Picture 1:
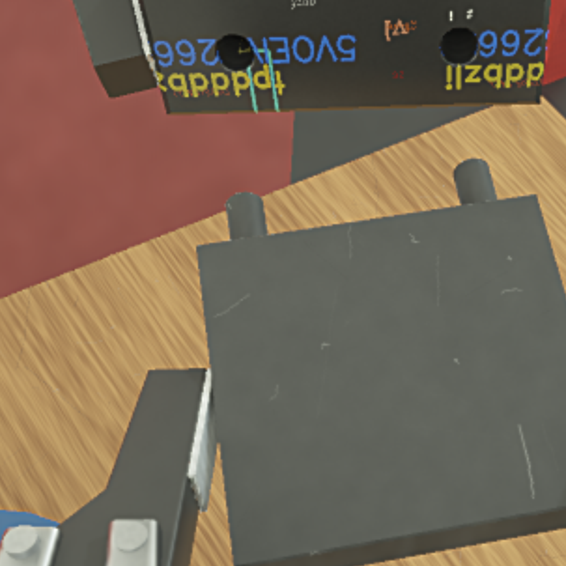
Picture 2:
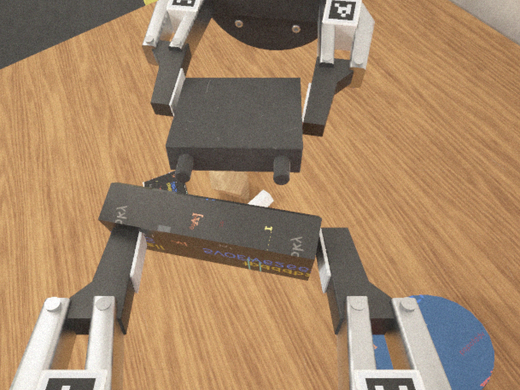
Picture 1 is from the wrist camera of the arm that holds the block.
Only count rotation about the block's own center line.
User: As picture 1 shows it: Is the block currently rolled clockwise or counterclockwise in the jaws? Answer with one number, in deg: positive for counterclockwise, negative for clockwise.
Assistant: -1.5
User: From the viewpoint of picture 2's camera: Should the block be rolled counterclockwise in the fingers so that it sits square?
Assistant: No
